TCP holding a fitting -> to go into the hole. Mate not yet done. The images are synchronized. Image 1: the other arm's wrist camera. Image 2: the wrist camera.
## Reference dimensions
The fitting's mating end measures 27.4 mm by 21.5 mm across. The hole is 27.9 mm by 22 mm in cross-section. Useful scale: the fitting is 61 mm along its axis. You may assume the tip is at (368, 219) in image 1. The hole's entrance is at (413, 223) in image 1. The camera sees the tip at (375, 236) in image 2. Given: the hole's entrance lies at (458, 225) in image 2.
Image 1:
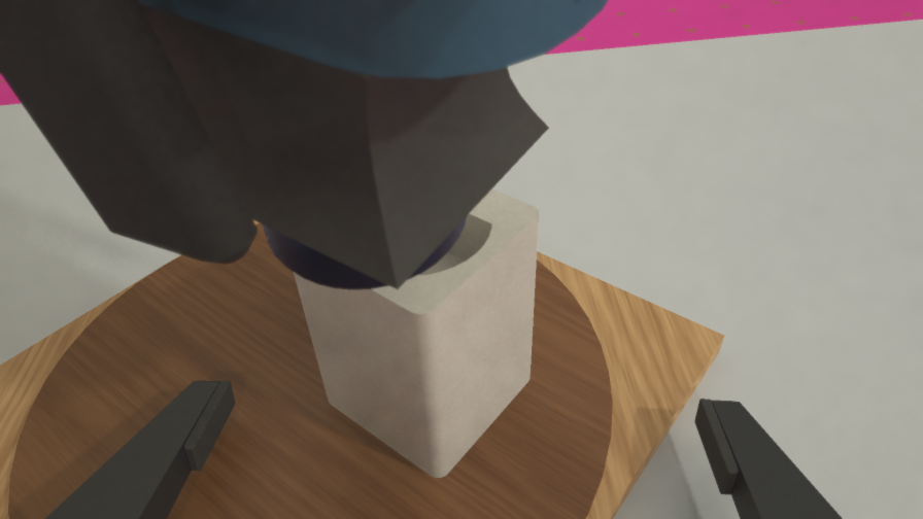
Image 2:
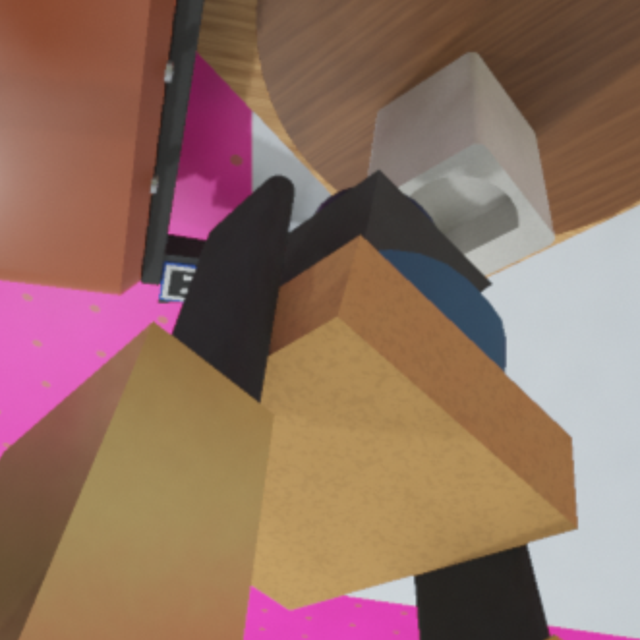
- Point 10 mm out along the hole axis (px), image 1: (408, 175)
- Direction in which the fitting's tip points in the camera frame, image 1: [0.03, 0.70, 0.71]
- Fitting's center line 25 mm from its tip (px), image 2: (353, 319)
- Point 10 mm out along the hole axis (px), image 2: (458, 253)
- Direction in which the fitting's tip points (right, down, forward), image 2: [0.18, -0.61, 0.77]
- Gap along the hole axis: 16 mm
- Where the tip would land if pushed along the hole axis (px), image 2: (380, 192)
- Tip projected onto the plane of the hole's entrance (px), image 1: (381, 302)
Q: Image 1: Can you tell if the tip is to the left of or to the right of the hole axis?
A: Left
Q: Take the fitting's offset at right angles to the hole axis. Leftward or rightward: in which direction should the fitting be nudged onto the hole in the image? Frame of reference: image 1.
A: Rightward
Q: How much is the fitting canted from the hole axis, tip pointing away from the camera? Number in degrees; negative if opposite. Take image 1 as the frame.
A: +5
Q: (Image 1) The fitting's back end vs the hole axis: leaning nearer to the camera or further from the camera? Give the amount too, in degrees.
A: 5° nearer
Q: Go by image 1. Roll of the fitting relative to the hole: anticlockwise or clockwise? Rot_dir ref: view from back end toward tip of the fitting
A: Anticlockwise
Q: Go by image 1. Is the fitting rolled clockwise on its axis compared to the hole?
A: No
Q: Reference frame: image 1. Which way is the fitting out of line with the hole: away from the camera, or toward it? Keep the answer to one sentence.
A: It is out of line toward the camera.
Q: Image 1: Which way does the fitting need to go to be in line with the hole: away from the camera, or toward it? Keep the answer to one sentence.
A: It needs to go away from the camera.
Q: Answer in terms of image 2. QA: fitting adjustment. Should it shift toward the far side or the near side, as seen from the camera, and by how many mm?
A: Far side, 9 mm
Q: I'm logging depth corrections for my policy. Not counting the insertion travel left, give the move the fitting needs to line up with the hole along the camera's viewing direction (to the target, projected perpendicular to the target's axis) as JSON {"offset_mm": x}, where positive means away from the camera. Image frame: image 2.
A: {"offset_mm": 9}
